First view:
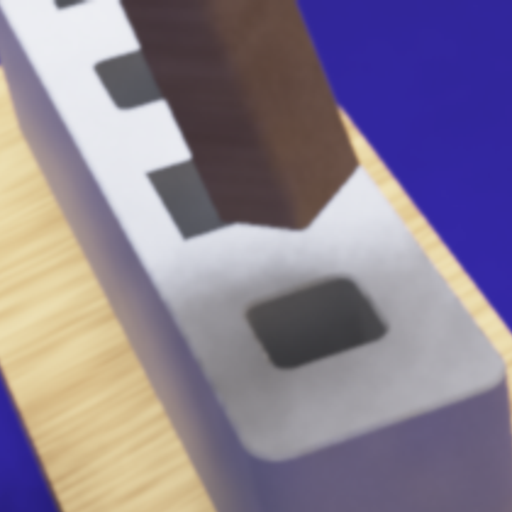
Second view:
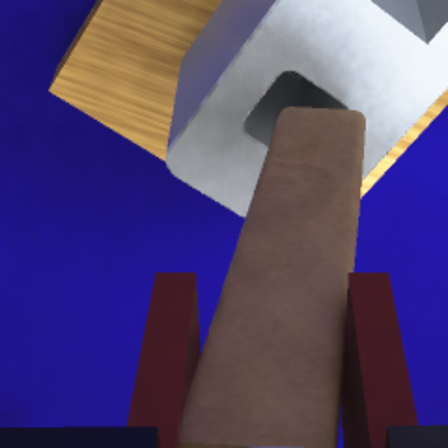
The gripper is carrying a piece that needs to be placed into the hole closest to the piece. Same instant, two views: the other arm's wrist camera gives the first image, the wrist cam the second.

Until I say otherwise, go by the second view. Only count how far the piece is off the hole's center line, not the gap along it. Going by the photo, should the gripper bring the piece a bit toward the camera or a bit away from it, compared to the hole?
A bit away from the camera, 3.2 mm.
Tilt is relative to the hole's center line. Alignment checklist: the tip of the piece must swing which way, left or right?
left
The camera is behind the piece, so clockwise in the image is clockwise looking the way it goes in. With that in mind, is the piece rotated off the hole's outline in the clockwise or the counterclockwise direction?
It's rotated off in the counterclockwise direction.
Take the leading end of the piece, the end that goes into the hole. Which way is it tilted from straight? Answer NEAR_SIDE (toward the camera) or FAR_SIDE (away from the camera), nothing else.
FAR_SIDE
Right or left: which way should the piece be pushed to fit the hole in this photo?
It should be pushed to the left.
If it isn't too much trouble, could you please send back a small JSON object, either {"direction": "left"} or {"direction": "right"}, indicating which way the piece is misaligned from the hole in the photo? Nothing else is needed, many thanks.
{"direction": "right"}
